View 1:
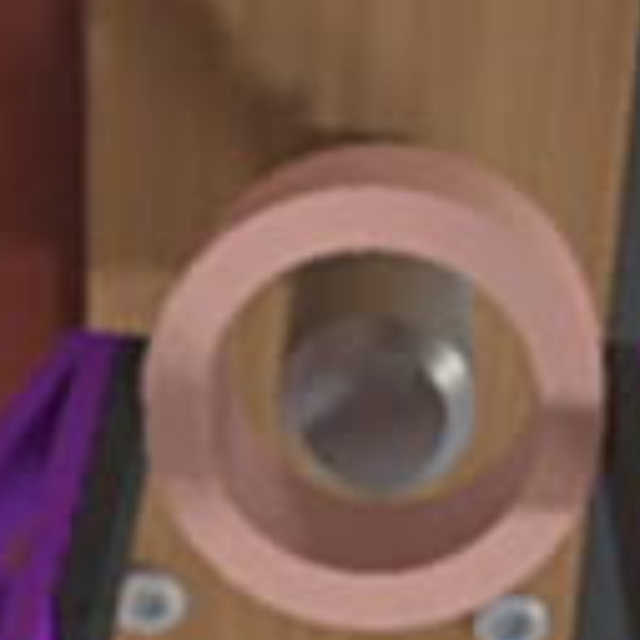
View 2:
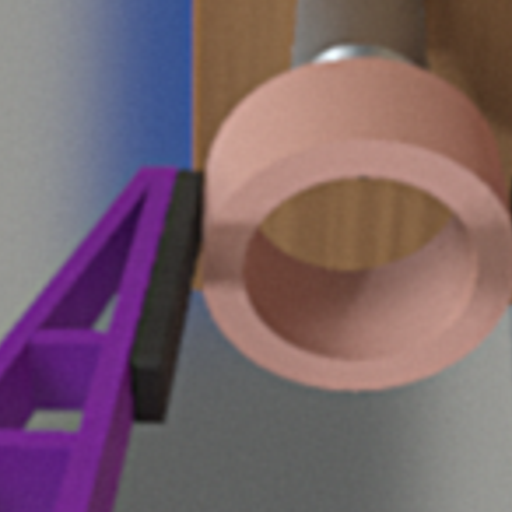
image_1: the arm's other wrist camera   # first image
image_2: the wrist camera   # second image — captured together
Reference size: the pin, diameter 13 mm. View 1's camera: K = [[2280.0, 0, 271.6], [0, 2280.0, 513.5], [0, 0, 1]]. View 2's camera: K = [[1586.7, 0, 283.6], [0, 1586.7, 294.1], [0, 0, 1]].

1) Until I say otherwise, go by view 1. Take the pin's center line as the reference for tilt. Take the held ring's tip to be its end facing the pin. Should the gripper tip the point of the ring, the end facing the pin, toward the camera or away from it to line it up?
Toward the camera
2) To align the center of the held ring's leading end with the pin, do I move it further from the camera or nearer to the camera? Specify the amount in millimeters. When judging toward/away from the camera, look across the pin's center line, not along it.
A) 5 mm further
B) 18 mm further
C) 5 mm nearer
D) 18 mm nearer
A
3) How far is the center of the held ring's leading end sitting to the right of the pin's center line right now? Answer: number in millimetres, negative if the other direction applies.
0
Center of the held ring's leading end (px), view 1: (383, 354)
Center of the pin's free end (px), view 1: (373, 418)
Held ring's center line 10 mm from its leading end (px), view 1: (373, 401)
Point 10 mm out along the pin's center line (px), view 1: (370, 488)
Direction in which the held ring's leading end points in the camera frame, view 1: [0.10, -0.34, 0.94]
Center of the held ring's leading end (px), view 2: (353, 183)
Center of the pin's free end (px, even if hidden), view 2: (360, 120)
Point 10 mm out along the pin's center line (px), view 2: (361, 171)
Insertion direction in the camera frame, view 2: [0.04, -0.52, 0.85]
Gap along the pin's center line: 2 mm
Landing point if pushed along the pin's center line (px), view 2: (353, 174)
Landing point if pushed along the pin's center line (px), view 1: (384, 342)
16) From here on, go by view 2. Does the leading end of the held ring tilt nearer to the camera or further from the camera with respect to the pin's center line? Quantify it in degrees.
8° nearer
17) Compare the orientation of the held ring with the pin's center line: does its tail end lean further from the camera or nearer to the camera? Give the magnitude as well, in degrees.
8° further
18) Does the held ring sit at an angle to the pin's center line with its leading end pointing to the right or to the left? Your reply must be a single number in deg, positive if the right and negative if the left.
-2
